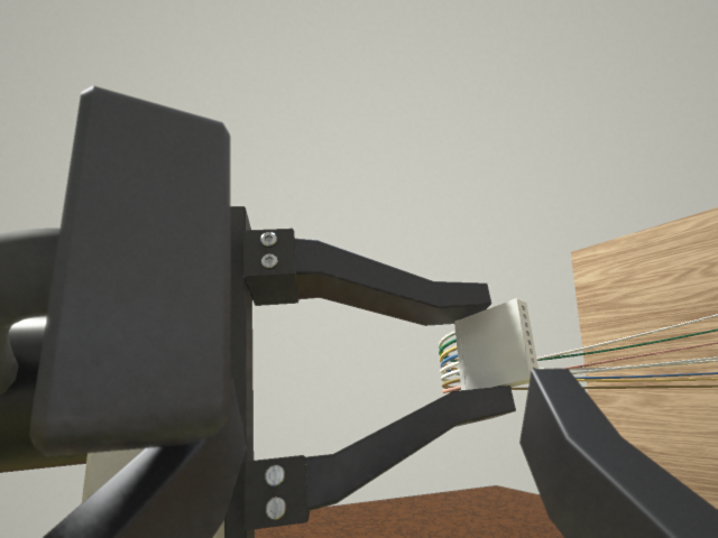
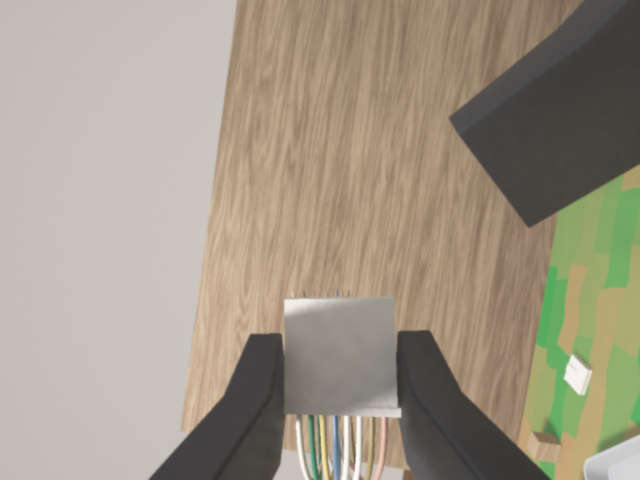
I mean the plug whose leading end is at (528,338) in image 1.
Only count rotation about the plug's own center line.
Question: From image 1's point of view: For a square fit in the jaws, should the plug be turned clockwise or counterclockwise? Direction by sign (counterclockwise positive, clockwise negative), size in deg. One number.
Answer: +7
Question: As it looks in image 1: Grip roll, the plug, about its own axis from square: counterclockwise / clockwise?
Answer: clockwise
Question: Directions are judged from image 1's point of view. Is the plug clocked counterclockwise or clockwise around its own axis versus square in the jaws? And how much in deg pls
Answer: 7 deg clockwise
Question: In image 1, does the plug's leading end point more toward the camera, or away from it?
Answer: toward
